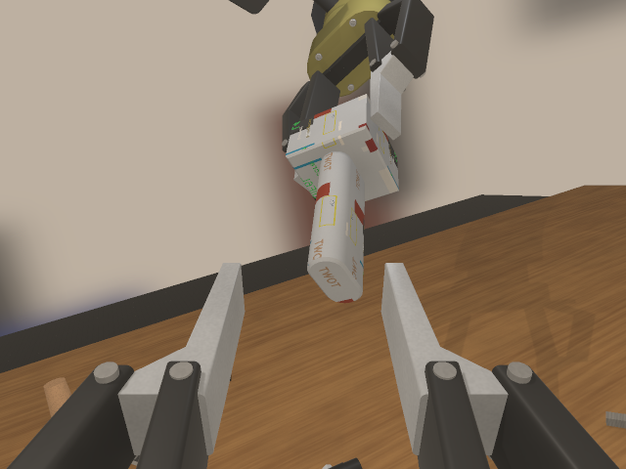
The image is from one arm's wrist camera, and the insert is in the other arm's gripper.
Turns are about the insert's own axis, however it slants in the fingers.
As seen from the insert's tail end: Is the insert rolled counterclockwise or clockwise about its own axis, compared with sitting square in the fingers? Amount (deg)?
19 deg counterclockwise

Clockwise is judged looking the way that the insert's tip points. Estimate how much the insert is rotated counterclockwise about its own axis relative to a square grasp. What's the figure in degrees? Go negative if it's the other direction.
19

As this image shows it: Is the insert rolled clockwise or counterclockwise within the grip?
Clockwise
